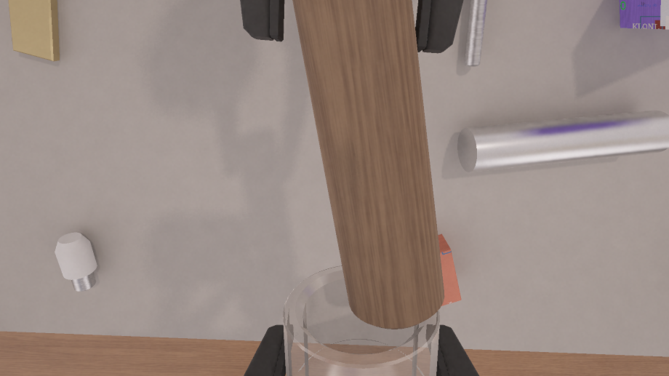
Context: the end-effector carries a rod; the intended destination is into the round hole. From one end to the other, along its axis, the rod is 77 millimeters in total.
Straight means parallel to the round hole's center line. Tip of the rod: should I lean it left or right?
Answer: Left.
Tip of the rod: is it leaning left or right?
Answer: Right.
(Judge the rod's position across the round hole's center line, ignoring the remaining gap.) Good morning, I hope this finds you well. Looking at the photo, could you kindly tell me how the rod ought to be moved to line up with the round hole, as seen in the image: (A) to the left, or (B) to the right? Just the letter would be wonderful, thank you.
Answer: A
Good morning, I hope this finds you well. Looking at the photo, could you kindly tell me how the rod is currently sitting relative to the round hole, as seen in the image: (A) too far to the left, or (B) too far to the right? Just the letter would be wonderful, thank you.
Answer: B
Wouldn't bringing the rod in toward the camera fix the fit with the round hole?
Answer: No
